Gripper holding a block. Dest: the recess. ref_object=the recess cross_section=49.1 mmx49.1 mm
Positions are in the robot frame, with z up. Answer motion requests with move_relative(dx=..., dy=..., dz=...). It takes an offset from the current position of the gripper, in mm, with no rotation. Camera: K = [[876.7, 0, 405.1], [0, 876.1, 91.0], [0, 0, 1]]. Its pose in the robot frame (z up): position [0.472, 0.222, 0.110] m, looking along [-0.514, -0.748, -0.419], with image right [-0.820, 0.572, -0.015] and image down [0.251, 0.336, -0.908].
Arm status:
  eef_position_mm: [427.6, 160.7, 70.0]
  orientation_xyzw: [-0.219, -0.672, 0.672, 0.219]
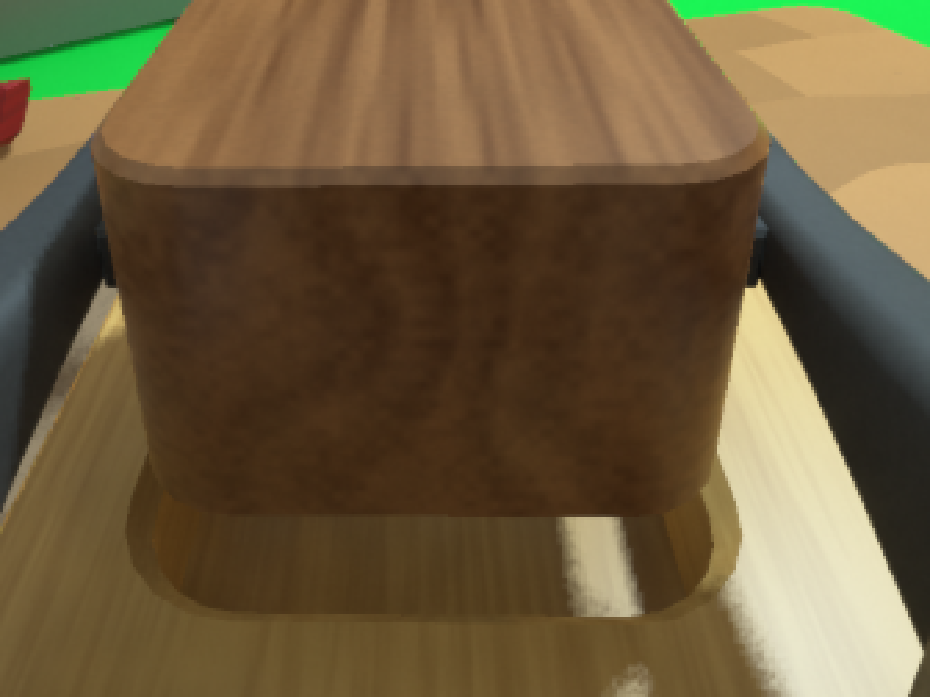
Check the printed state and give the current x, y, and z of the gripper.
[427.6, 160.7, 70.0]
